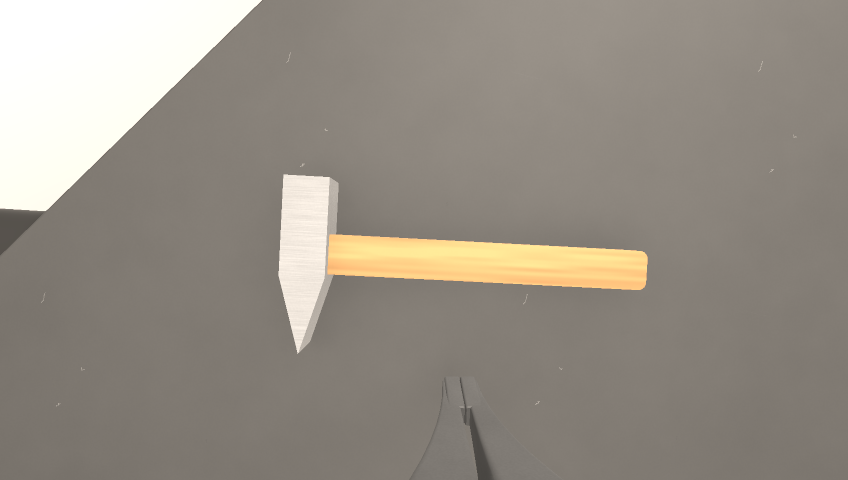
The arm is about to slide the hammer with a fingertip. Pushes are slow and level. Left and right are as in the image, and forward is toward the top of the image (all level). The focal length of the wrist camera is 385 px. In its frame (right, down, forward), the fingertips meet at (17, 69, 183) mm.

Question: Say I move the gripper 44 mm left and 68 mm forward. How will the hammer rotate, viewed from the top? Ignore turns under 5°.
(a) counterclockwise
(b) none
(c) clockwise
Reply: a

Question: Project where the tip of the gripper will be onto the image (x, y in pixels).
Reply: (365, 241)

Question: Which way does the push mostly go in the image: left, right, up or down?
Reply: up
